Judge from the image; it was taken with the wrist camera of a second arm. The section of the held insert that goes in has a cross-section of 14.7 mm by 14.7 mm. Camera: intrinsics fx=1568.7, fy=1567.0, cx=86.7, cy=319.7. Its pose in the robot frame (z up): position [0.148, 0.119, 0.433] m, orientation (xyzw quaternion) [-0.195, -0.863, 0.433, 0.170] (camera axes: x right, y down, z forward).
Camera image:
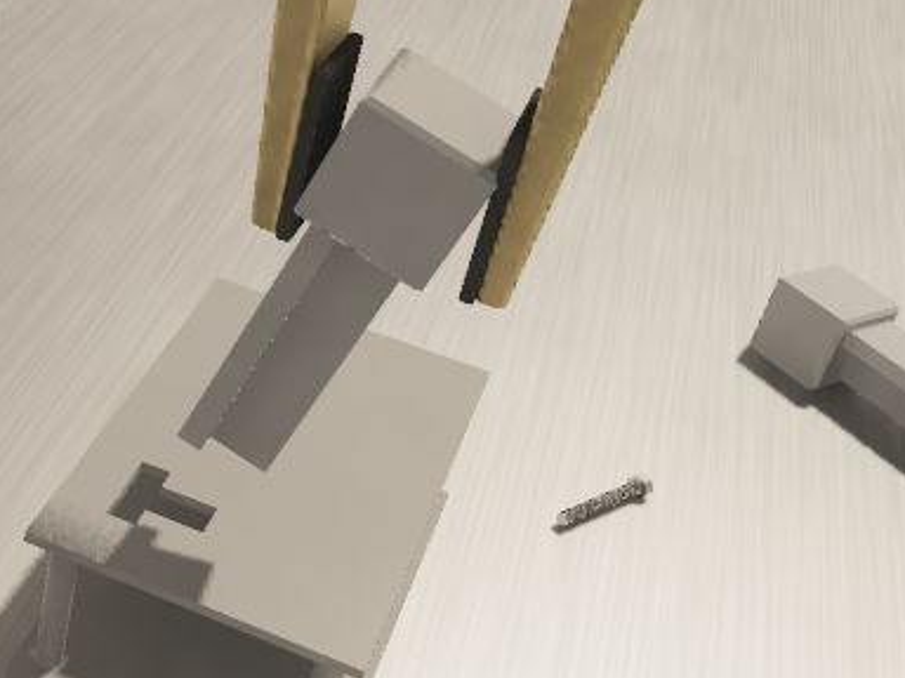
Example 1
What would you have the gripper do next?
Tilt the held insert's back end 16 deg to the left and 3 deg further from the camera, pivoting on its tip. Shift the held insert 0.008 m to the left and 0.003 m further from the camera. Then push it straight in.
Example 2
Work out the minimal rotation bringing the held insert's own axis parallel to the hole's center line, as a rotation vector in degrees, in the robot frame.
[13, 10, 0]
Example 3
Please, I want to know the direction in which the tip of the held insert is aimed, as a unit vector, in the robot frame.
[0.17, -0.22, -0.96]
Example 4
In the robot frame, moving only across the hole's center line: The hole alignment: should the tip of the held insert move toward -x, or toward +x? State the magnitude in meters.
0.004 m +x
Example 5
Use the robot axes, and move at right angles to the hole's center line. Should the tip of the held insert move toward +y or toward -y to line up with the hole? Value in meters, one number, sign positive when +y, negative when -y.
-0.008
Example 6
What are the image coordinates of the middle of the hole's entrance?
(167, 503)
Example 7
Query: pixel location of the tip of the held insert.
(232, 437)
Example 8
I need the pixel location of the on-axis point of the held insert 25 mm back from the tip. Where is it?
(304, 328)
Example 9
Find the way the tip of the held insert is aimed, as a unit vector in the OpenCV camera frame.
[-0.37, 0.69, 0.62]
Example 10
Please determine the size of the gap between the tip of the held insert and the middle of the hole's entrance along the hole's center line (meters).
0.019
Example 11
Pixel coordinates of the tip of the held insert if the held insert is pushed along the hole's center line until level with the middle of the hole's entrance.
(212, 525)
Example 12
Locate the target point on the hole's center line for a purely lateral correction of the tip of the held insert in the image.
(185, 415)
